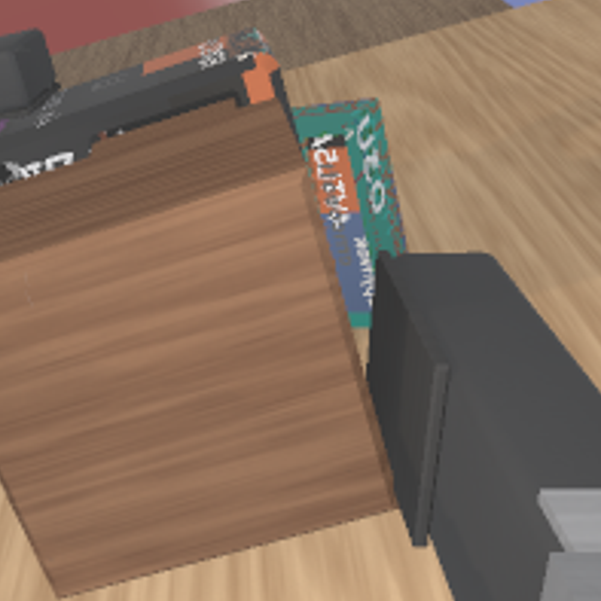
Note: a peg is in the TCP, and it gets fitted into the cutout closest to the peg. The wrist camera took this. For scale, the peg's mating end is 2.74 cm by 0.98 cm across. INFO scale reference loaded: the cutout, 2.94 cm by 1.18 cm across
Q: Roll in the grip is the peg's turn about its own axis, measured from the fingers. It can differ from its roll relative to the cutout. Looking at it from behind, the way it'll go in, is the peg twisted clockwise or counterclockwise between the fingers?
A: counterclockwise

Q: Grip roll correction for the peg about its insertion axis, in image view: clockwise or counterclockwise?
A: clockwise

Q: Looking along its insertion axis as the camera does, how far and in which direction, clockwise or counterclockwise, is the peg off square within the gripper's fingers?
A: It's 18° counterclockwise off square in the fingers.
